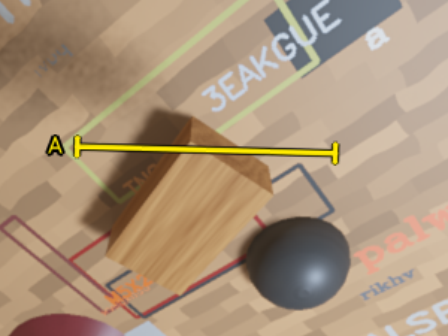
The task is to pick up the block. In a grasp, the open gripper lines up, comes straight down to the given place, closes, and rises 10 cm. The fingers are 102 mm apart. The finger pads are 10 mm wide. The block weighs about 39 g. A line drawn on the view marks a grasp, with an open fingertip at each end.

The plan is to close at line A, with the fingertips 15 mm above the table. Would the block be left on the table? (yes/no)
yes
